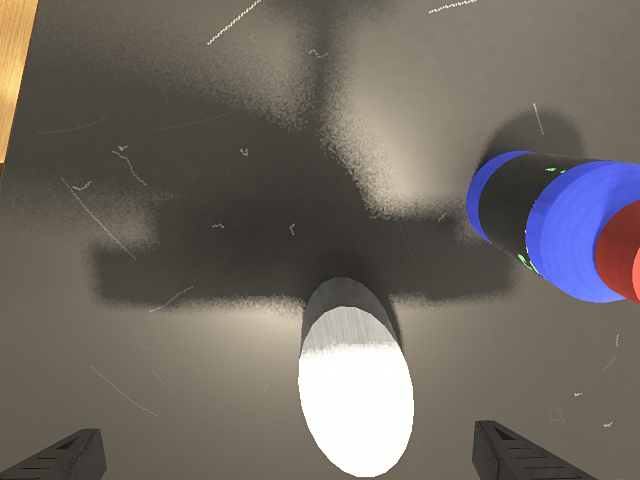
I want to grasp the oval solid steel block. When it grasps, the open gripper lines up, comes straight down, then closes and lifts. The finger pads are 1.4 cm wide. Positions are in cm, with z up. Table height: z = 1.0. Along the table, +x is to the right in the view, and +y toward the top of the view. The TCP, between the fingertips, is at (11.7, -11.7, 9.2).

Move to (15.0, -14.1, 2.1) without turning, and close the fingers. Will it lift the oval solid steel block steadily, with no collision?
Yes.
